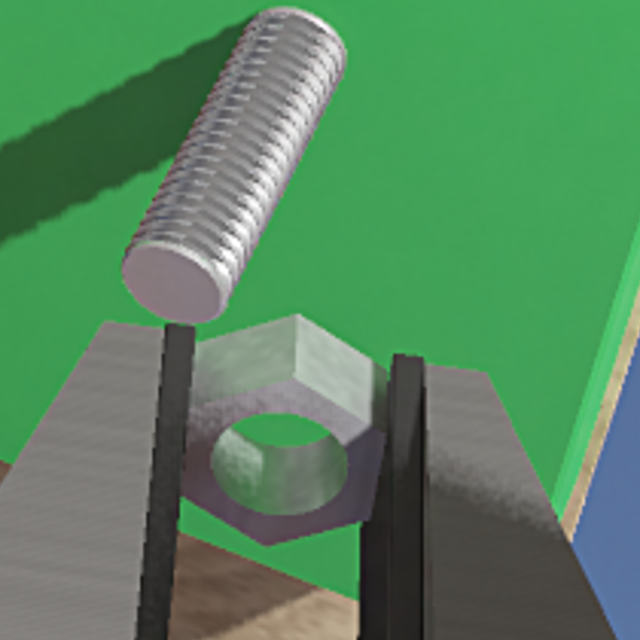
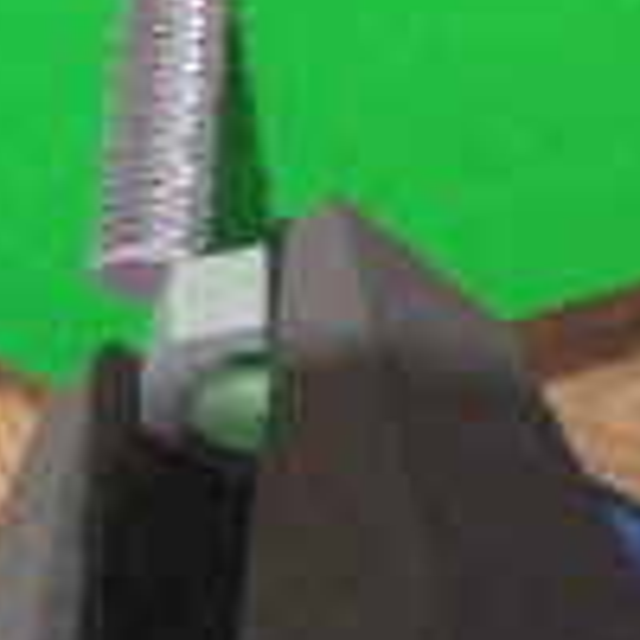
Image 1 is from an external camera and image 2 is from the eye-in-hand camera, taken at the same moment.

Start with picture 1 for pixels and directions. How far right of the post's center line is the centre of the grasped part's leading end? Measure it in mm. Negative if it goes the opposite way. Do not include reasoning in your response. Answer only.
10.0
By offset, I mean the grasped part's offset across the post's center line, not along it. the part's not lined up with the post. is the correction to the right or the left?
to the left
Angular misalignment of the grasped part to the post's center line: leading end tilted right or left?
left
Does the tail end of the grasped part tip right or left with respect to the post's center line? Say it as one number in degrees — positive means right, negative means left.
14
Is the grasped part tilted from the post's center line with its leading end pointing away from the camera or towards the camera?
away
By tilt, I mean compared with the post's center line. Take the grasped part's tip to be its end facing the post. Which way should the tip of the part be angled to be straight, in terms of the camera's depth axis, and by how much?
Toward the camera, 14°
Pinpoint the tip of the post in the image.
(171, 285)
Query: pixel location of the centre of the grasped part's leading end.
(283, 396)
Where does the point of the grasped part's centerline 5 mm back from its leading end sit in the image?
(280, 446)
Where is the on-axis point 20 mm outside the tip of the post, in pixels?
(59, 500)
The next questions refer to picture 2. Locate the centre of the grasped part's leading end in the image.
(256, 319)
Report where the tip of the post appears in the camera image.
(145, 281)
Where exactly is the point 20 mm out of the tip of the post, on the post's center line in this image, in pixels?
(116, 579)
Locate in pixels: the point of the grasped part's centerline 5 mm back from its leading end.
(257, 379)
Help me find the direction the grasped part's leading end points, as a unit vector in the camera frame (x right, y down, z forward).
[-0.01, -0.56, 0.83]
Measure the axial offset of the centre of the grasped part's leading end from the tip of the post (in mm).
5.2 mm
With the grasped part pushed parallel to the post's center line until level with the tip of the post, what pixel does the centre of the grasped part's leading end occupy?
(261, 244)
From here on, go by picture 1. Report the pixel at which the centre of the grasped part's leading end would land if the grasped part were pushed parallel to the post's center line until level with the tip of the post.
(309, 341)
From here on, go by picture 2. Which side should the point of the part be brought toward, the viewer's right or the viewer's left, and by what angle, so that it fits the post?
The viewer's right, 3°
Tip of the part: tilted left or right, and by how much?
Left by 3°
